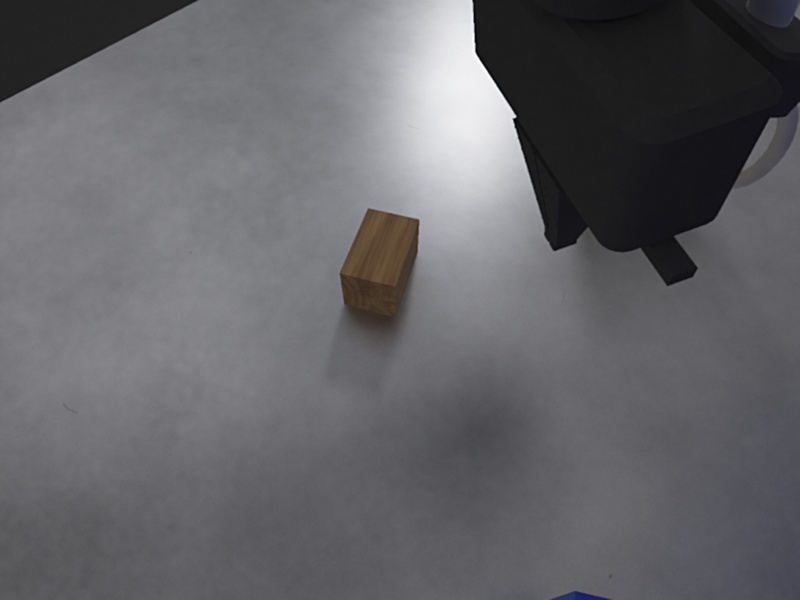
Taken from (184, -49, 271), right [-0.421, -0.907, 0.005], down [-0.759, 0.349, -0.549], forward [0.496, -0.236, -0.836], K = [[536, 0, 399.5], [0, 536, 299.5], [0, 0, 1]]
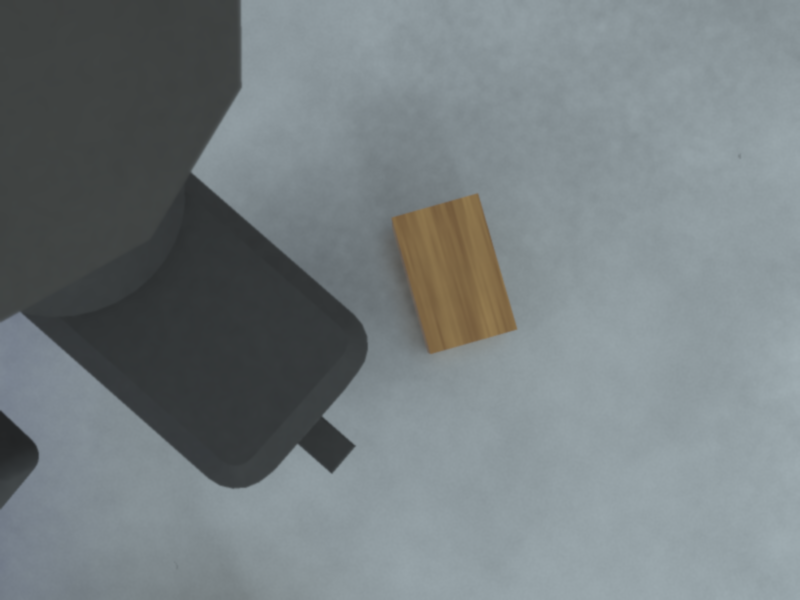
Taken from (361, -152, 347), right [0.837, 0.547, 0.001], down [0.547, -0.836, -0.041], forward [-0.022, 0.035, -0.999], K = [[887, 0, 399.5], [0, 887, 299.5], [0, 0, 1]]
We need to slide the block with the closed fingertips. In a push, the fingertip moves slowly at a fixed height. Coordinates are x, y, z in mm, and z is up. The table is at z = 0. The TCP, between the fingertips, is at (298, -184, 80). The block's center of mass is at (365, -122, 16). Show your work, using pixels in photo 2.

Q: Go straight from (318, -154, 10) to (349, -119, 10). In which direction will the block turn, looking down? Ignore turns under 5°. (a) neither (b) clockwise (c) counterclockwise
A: Center of mass: (451, 276)
Path: (302, 280) to (419, 247)
Looking along the push, its line passes 14 mm left of the center of mass.
Pushing on the left turns it clockwise.
Answer: b
